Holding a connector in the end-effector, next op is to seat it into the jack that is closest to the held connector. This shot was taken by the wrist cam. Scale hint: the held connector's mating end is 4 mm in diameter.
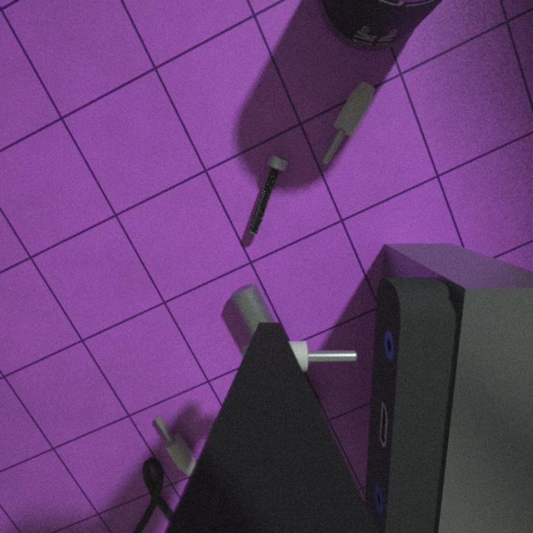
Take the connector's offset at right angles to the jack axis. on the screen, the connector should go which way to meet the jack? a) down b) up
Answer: b
